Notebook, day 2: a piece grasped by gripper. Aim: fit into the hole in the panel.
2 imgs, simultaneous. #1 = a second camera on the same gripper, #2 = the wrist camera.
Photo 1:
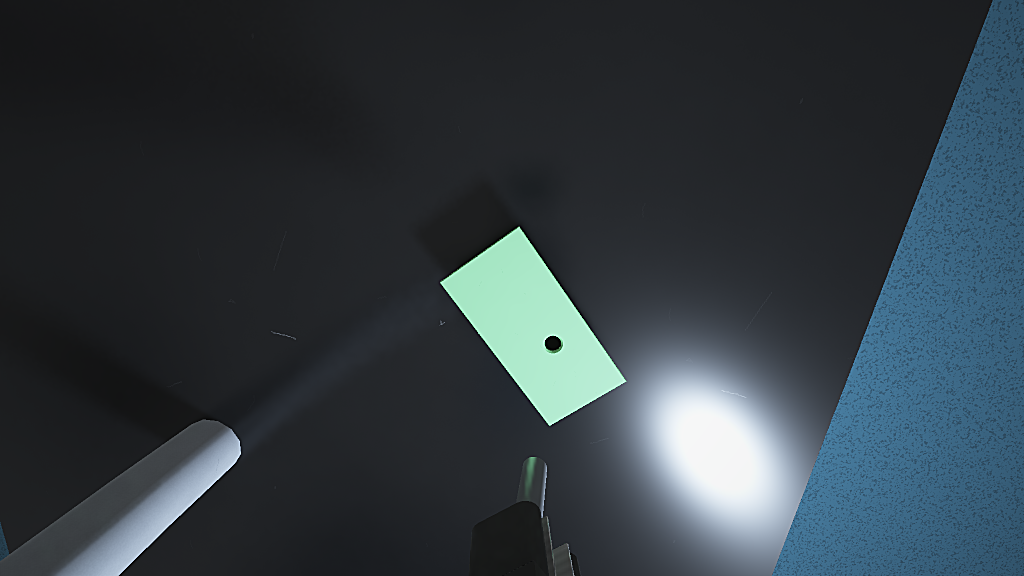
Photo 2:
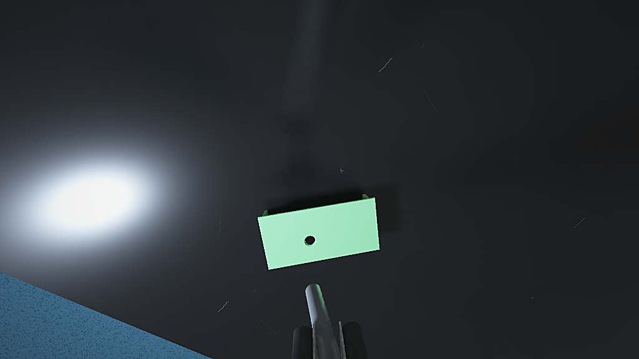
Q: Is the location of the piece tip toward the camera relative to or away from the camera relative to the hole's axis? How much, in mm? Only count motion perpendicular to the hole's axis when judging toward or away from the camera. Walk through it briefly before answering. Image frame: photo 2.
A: Photo 2: tip at [312, 290], hole at [310, 240]
Photo 1: tip at [535, 466], hole at [552, 344]
Let g be the gap along the axis, d the offset away from photo 2's camera, and s the offset to the right in photo 2
s ≈ -2.2 mm
In photo 2 it looks 27.3 mm out along the axis: 0.46 g + 0.89 d + 0.01 s = 27.3
In photo 1 it looks 42.1 mm out along the axis: 0.39 g - 0.36 d - 0.84 s = 42.1
Solving: g = 89.1 mm, d = -15.3 mm
Final answer: 15.3 mm toward

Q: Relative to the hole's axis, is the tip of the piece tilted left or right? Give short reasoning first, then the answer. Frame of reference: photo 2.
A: Tip at [312, 290]
30 mm back along its center line: [322, 329]
If it were straight, that would be at [317, 334]
The difference has a component of 5.7 px right
At about 2.24 px/mm, that's 5.7 / 2.24 = 2.5 mm
Its back end leans asin(2.5 / 30) = 5° that way, so its tip points left
Final answer: Left

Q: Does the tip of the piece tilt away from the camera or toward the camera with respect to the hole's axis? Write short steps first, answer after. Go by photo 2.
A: Tip at [312, 290]
30 mm back along its center line: [322, 329]
If it were straight, that would be at [317, 334]
The difference has a component of 3.9 px toward the camera
At about 1.84 px/mm, that's 3.9 / 1.84 = 2.1 mm
Its back end leans asin(2.1 / 30) = 4° that way, so its tip points away from the camera
Final answer: Away
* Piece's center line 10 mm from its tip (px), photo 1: [532, 486]
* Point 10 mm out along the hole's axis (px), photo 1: [554, 351]
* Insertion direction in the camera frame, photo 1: [0.05, -0.25, 0.97]
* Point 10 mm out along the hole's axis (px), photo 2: [310, 246]
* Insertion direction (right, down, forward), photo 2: [-0.10, -0.22, 0.97]
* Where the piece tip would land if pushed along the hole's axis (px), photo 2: [306, 226]
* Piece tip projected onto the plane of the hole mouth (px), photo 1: [533, 359]
